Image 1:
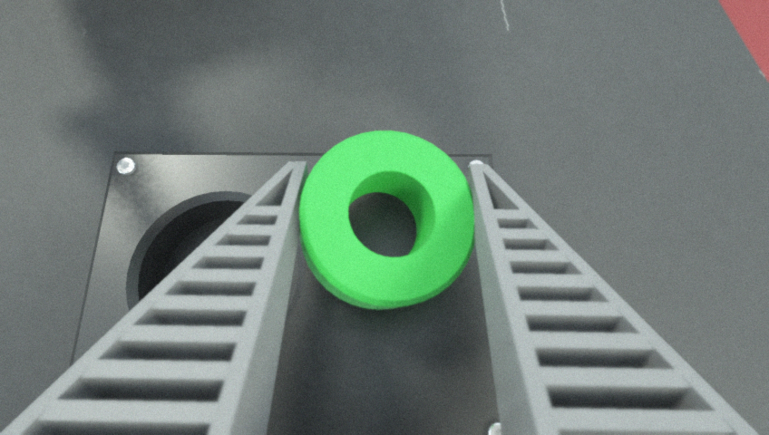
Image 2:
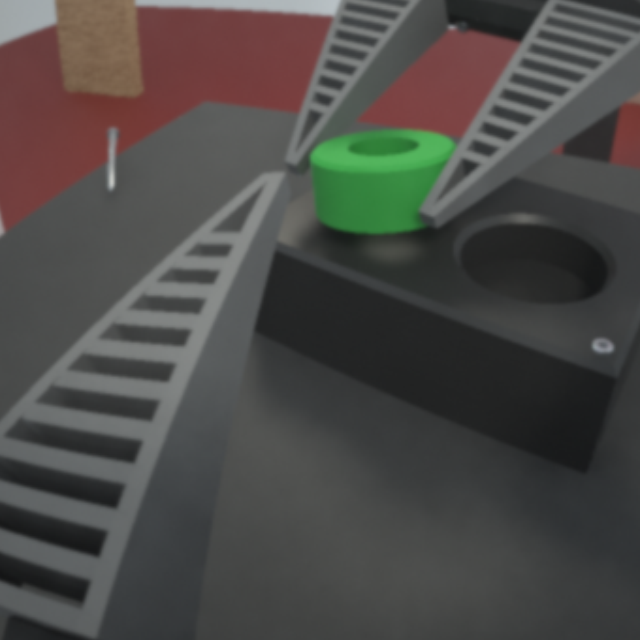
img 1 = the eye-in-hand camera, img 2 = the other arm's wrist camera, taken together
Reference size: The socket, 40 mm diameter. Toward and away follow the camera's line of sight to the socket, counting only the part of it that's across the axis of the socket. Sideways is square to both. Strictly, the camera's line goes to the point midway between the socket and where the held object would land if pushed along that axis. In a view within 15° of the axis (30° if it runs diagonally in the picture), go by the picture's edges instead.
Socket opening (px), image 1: (216,272)
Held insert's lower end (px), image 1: (379,228)
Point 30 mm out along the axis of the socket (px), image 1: (166,241)
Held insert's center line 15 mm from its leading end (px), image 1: (391,214)
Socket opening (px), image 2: (535,254)
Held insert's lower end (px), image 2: (386,205)
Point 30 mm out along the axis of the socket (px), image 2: (552,150)
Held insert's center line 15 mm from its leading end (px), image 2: (383,151)
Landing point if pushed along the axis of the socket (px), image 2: (386,225)
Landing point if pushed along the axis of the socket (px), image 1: (378,236)
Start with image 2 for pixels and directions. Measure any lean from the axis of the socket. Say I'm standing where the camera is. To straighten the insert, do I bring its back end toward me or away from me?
Toward
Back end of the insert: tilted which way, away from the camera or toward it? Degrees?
Away from the camera, 7.6°
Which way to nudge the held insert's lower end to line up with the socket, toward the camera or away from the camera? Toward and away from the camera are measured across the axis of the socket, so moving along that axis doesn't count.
Toward
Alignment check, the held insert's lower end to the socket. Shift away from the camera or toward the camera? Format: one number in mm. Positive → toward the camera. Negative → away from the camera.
+8
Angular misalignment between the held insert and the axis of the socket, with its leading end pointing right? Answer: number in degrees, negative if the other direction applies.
+5.7
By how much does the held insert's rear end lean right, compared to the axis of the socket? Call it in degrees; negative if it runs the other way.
-5.7
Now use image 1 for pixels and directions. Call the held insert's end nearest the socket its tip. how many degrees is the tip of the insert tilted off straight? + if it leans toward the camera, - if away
-8.4°
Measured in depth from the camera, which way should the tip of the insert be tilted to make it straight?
Toward the camera
